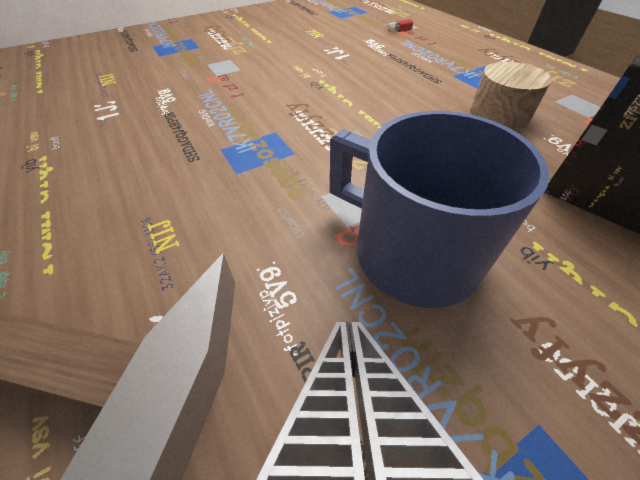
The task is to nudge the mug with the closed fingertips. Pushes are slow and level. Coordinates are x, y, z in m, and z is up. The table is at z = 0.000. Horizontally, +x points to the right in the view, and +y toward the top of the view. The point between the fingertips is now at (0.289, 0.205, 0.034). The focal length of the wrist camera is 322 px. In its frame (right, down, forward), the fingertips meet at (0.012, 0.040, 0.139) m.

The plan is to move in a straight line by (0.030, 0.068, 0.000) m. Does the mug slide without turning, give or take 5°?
No

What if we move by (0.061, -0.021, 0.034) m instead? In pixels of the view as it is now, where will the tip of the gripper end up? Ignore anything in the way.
(554, 351)

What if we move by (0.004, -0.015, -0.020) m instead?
(355, 383)
